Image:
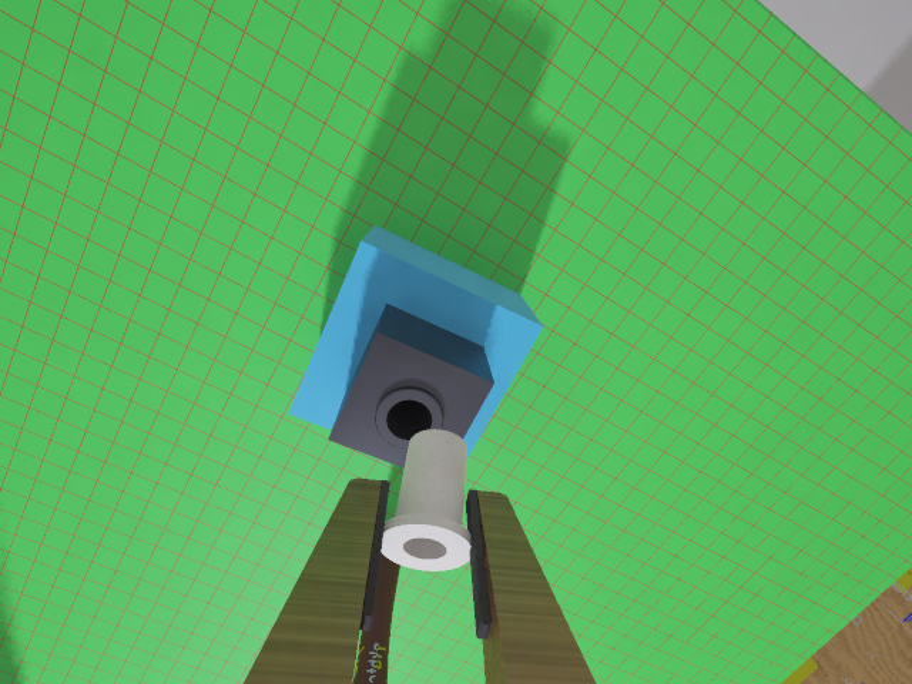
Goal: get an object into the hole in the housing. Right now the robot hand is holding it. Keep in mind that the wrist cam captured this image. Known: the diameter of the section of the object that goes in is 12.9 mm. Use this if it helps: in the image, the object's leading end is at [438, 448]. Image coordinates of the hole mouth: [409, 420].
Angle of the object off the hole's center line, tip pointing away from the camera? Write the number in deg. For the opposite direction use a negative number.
-20

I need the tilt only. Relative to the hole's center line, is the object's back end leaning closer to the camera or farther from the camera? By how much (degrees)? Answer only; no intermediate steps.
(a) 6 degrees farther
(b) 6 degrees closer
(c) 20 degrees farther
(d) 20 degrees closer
c

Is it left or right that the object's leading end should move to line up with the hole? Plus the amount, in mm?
left, 7.3 mm

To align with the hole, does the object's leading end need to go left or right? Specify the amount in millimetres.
left, 7.3 mm

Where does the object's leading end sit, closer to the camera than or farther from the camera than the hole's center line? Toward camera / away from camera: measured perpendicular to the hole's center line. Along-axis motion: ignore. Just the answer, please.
closer

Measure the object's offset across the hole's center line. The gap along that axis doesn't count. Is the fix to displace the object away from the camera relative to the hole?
Yes
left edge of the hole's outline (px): [386, 420]
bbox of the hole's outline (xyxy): [386, 400, 432, 440]
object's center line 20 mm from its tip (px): [426, 535]
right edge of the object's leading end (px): [467, 451]
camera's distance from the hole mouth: 14.0 cm
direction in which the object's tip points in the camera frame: [0.08, -0.64, 0.76]
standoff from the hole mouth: 31.7 mm
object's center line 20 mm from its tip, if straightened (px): [440, 510]
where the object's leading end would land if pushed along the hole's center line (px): [436, 385]
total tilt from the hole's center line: 21 degrees
